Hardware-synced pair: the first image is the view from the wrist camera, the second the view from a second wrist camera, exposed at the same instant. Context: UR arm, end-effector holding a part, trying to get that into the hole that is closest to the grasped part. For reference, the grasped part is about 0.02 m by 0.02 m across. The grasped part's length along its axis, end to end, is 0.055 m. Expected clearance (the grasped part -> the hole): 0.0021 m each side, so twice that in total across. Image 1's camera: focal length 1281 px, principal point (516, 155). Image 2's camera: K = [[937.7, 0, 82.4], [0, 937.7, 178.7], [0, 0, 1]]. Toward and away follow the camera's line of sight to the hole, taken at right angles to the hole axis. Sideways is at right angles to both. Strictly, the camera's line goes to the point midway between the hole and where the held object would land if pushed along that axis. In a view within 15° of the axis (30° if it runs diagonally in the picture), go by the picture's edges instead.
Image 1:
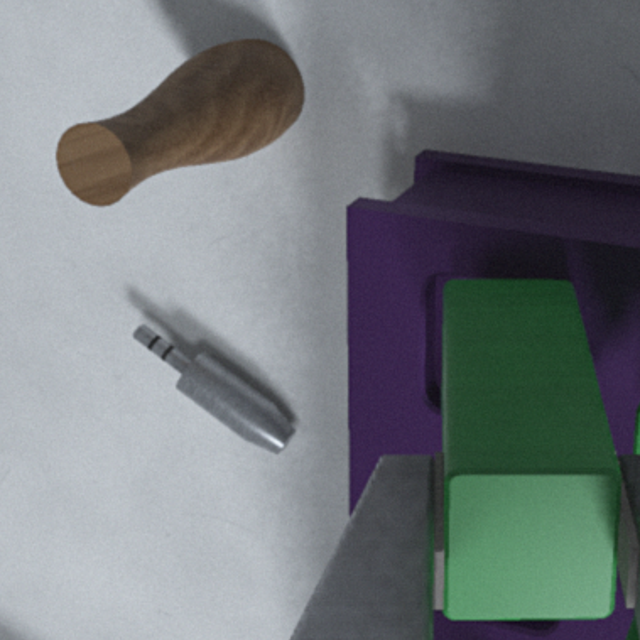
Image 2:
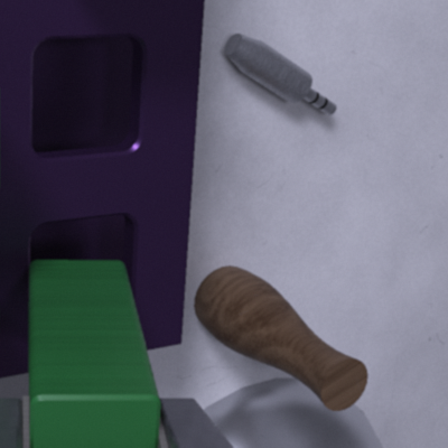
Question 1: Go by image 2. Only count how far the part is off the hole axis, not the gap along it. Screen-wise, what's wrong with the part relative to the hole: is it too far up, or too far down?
It's too far down on the screen.
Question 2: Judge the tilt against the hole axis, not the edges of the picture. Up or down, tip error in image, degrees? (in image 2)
Up 15°
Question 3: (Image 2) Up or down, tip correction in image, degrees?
Down 15°
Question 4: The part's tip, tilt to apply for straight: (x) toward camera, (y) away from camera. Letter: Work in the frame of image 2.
x
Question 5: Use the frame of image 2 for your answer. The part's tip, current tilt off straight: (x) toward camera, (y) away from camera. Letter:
y
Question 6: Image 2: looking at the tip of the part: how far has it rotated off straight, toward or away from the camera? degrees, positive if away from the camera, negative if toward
+15°
